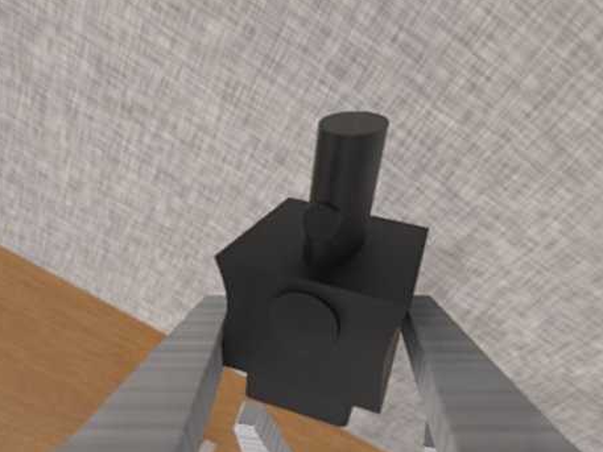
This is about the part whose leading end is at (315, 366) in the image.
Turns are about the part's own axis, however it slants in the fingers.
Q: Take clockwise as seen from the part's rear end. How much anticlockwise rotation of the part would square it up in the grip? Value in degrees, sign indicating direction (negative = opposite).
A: +17
